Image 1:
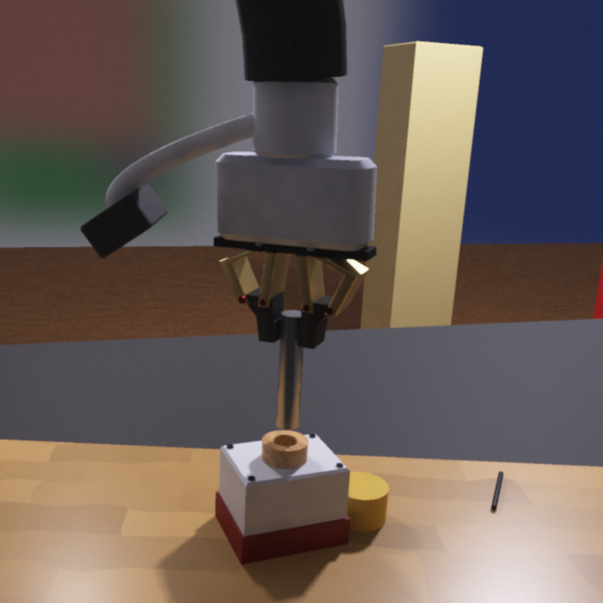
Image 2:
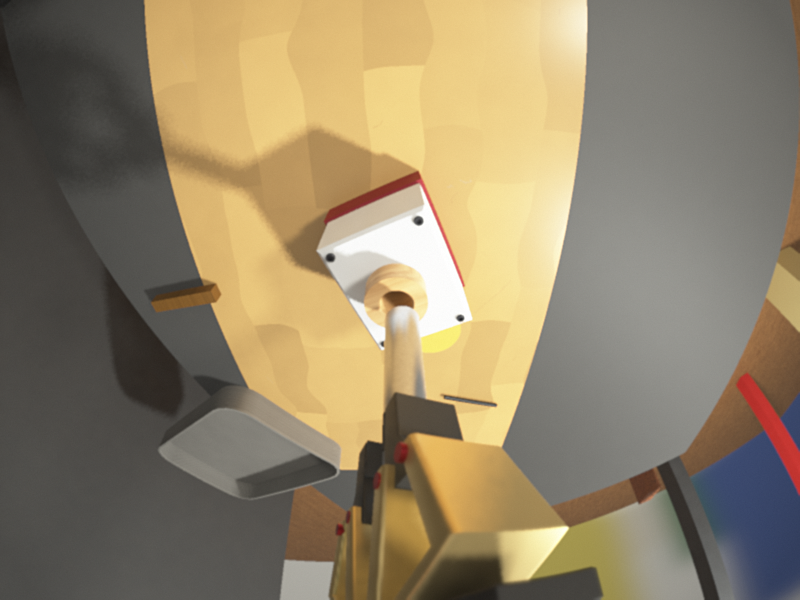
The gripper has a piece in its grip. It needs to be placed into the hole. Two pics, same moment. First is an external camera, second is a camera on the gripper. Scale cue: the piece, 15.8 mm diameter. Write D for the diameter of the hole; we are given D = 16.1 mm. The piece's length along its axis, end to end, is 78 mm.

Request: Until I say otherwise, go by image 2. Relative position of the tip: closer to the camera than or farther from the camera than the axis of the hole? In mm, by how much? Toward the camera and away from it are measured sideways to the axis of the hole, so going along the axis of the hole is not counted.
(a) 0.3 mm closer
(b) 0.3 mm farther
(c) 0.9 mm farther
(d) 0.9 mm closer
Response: c

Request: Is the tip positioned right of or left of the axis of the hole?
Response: Right

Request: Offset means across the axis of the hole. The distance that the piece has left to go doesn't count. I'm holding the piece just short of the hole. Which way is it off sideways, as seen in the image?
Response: Right.
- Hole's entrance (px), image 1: (285, 440)
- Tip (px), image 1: (287, 424)
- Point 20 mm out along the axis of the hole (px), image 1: (286, 413)
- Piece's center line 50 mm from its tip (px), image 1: (291, 355)
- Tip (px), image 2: (401, 319)
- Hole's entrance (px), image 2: (396, 305)
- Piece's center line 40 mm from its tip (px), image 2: (404, 387)
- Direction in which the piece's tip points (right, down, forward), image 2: [-0.02, -0.58, 0.81]
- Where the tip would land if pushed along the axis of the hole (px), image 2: (401, 306)
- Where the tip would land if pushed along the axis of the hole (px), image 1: (286, 438)
